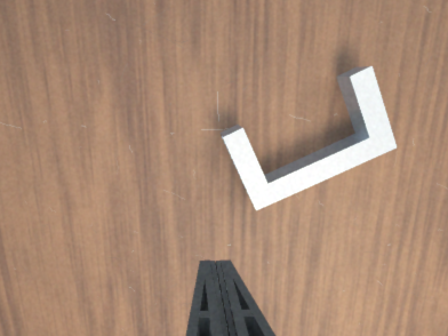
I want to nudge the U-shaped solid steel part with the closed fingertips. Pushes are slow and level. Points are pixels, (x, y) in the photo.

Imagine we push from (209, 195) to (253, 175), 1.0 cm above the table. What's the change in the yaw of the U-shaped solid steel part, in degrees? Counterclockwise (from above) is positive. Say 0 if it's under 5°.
0
